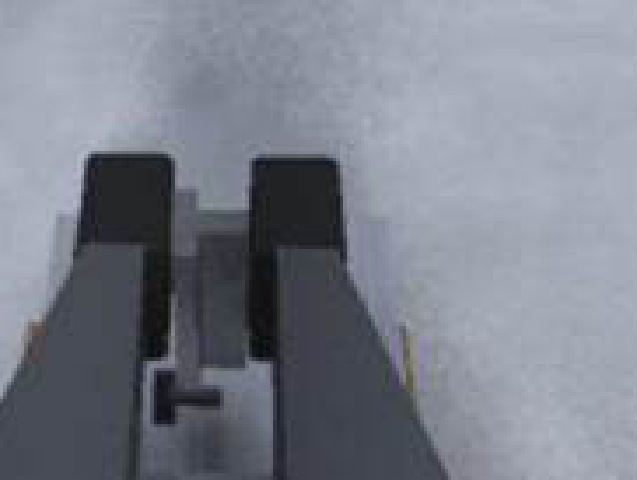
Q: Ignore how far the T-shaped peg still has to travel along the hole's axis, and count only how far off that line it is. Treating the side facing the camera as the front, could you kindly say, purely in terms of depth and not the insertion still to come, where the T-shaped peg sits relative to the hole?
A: Behind it

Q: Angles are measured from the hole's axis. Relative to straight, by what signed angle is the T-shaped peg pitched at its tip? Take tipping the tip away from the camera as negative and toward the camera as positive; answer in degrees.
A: -13°

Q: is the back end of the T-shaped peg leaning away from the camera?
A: no

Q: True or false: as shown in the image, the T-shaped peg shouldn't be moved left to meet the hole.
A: False
